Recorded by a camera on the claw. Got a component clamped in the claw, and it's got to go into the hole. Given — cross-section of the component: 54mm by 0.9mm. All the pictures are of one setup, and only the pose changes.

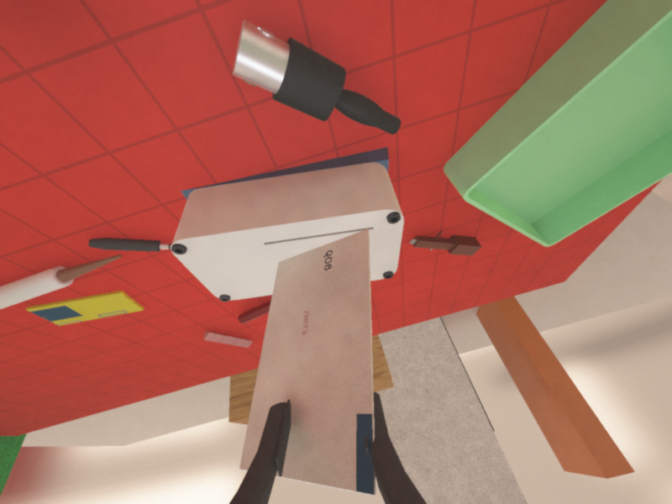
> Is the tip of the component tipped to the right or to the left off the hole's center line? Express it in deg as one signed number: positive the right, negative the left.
8

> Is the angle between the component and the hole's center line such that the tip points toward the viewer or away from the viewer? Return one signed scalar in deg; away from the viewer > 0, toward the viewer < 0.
-5

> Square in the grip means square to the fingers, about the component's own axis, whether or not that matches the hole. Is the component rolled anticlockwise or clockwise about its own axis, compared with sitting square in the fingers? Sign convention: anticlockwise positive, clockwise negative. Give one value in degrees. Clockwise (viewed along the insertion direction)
30

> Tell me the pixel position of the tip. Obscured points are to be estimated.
(319,247)

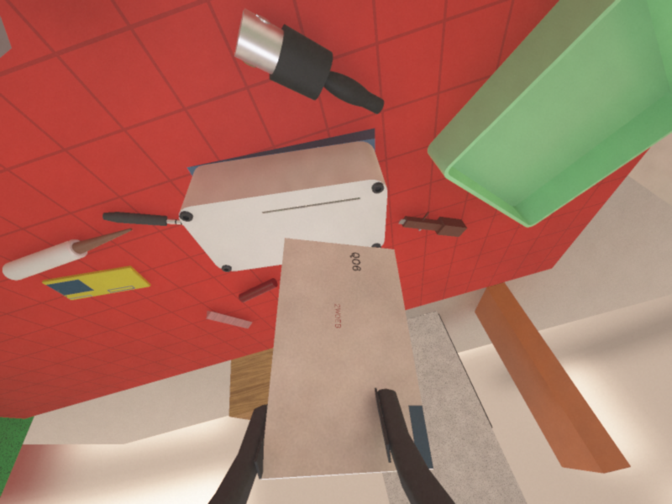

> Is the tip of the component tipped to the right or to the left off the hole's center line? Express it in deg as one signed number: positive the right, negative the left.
4

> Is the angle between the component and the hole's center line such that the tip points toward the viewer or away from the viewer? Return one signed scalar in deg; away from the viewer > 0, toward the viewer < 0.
-3

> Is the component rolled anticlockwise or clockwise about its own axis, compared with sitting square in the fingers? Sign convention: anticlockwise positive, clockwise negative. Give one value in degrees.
-18

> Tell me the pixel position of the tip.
(341,244)

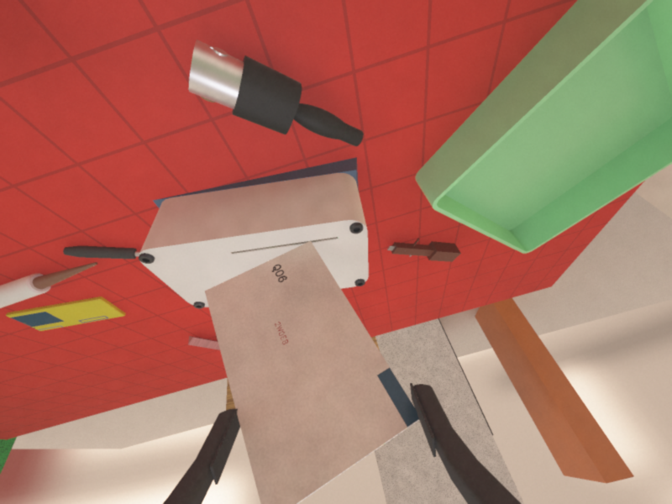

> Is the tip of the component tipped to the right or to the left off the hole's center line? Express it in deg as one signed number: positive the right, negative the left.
-22

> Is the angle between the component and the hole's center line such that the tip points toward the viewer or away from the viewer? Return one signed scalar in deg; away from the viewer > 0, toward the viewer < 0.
5

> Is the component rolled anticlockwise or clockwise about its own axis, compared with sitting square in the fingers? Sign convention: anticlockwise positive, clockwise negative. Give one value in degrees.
0

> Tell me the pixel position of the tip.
(260,265)

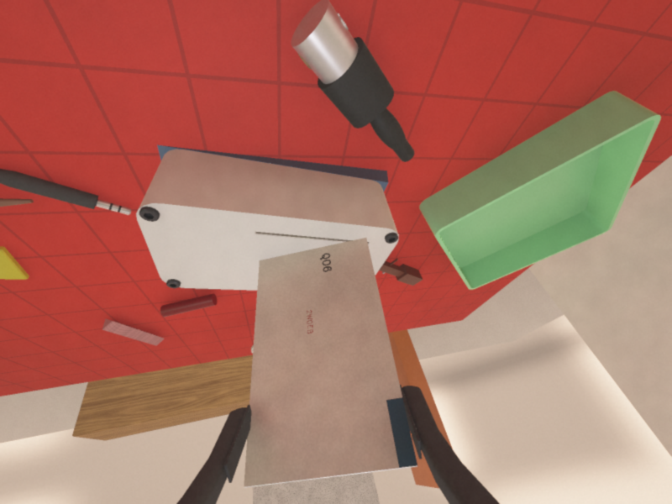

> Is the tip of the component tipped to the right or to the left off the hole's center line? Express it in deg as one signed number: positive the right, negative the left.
0

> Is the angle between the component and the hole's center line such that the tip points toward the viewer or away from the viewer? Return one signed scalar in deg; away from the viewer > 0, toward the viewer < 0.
-2

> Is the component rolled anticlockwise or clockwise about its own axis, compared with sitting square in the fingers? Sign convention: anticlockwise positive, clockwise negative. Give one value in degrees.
6

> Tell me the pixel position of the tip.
(312,249)
